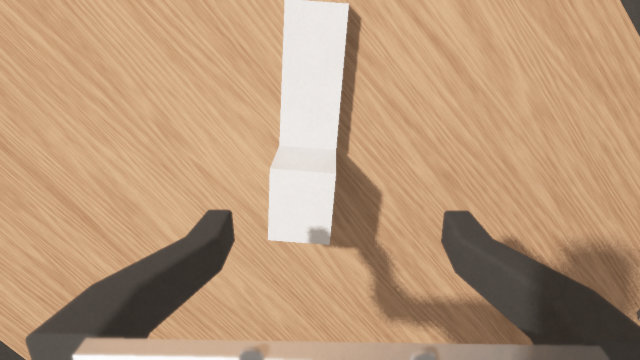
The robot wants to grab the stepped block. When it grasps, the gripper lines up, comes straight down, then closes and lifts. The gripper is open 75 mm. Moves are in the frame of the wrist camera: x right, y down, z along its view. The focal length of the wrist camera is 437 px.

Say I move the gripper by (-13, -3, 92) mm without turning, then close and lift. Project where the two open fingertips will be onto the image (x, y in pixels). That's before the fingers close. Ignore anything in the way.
(243, 204) and (374, 204)

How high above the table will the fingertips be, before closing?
21 mm

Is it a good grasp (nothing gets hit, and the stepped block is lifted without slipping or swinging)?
Yes.

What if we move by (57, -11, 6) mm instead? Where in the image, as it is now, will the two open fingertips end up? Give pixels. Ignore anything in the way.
(387, 194) and (591, 195)

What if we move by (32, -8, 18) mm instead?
(322, 200) and (511, 201)

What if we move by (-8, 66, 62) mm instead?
(242, 345) and (392, 347)
